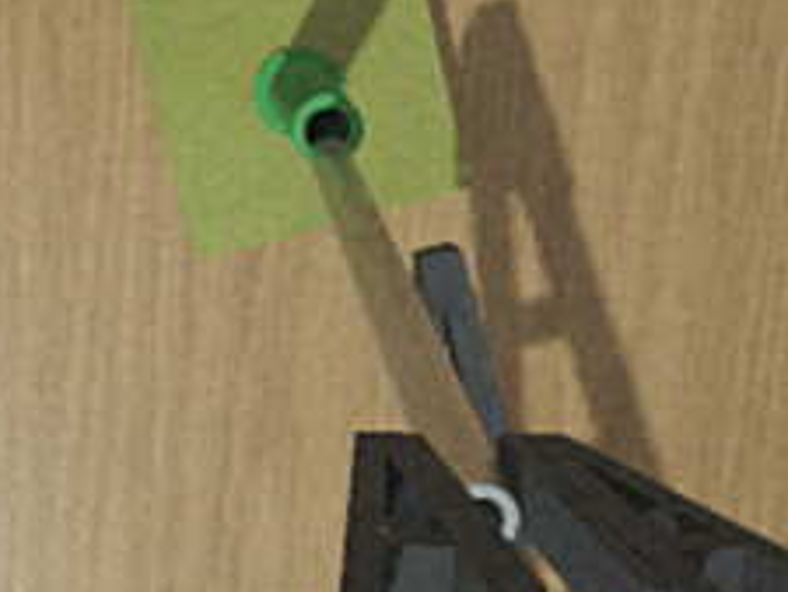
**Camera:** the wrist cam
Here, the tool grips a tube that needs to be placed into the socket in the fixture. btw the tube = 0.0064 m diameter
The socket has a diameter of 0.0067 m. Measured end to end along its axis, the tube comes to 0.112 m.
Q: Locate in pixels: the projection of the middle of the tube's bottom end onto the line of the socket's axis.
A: (330, 132)
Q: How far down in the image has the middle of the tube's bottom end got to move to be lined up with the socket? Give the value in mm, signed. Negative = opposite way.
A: -3.9
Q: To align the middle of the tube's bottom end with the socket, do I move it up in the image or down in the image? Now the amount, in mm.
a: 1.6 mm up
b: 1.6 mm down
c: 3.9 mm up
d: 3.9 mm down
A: c
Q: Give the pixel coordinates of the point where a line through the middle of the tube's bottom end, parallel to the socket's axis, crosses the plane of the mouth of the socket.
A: (328, 156)
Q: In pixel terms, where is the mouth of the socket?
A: (328, 130)
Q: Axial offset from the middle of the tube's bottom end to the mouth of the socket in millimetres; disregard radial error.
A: 1.7 mm
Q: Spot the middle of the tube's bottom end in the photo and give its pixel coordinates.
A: (330, 159)
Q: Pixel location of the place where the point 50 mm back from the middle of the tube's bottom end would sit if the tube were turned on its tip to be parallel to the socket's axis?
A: (405, 264)
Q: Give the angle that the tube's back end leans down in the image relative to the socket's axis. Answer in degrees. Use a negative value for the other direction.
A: +1
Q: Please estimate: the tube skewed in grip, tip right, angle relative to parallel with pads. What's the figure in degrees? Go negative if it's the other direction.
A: +4
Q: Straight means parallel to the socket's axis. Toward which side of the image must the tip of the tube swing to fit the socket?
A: Left
